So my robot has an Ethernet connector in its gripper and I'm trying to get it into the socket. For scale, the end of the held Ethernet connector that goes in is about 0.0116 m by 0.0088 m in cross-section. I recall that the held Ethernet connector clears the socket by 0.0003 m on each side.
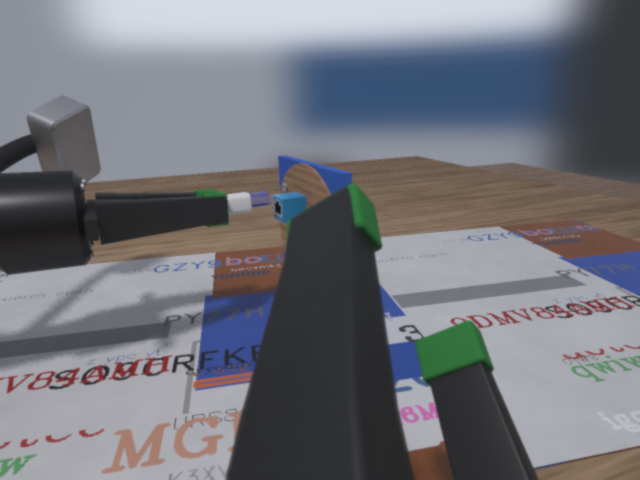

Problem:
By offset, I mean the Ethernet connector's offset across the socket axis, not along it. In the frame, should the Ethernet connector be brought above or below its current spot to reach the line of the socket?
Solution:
Below
